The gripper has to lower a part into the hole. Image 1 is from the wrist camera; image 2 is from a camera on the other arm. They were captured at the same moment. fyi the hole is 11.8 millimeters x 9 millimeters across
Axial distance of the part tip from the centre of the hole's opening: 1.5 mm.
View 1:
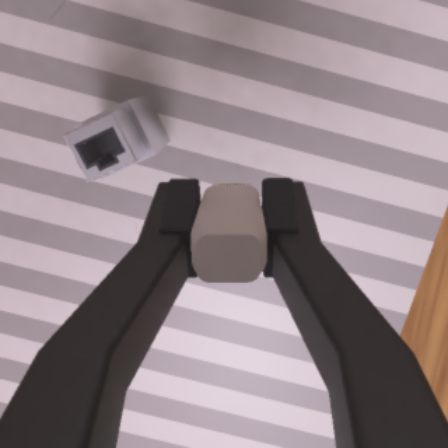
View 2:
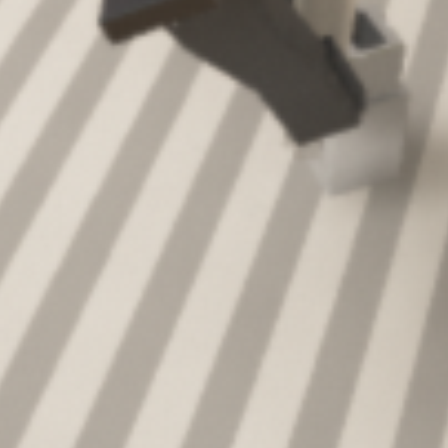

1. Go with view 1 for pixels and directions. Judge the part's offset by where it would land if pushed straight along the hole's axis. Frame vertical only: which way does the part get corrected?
Toward the top
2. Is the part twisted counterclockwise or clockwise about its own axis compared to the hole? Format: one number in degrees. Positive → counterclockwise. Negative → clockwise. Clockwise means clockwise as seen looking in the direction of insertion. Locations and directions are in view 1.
-24
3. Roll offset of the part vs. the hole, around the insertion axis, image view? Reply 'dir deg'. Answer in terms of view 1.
cw 24
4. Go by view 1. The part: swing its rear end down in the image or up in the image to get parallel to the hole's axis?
Down
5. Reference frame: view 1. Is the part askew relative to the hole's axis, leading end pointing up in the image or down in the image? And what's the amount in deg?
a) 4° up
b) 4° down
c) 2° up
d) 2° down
d
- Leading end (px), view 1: (232, 193)
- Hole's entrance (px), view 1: (99, 148)
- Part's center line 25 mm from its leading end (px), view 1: (230, 216)
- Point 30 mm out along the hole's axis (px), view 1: (61, 168)
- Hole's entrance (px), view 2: (361, 30)
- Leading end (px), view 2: (306, 142)
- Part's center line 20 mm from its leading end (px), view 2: (314, 79)
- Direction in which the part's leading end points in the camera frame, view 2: [-0.12, 0.80, 0.59]
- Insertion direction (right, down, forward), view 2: [-0.08, 0.81, 0.58]
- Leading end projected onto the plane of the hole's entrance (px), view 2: (305, 146)
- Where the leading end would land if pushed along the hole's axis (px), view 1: (232, 192)
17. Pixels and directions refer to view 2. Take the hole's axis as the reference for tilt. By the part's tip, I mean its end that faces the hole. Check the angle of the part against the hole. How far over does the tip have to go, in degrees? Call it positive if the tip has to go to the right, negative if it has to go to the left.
+2°
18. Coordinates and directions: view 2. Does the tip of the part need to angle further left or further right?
Further right
